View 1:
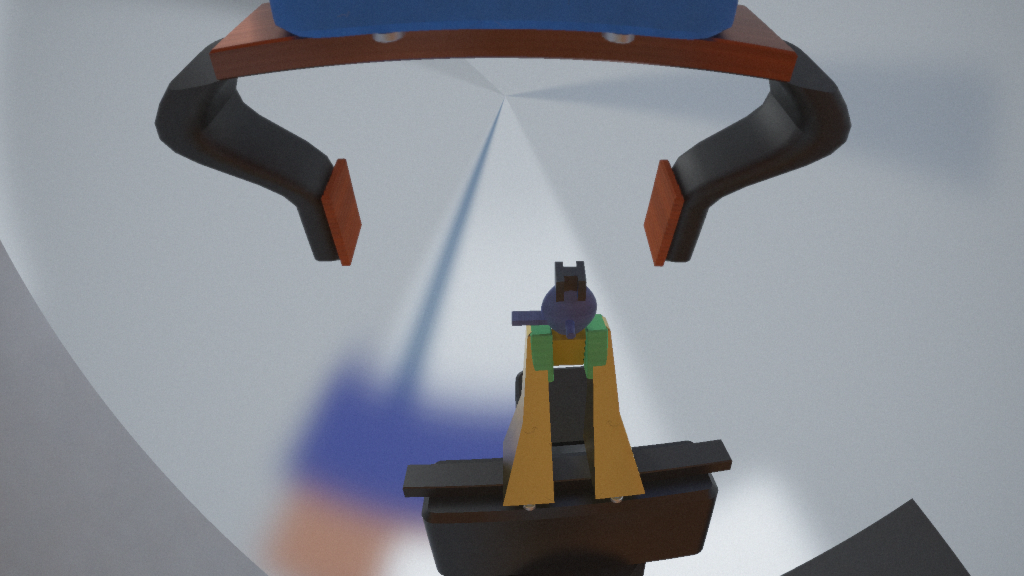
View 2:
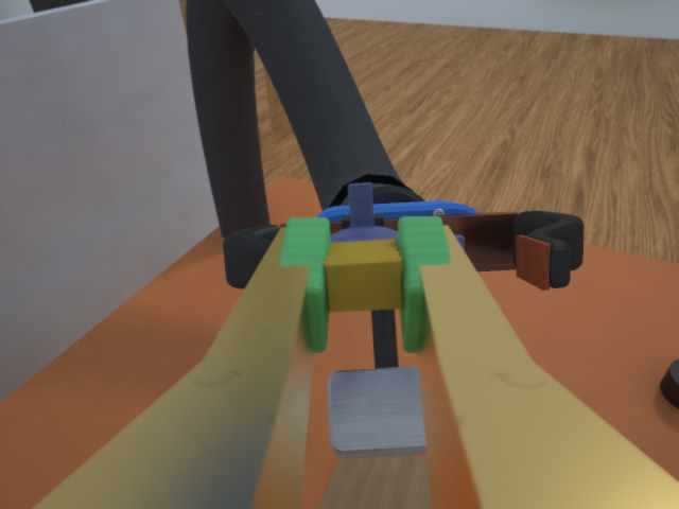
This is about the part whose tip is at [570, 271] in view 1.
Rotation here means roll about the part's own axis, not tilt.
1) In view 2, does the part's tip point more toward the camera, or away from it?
away
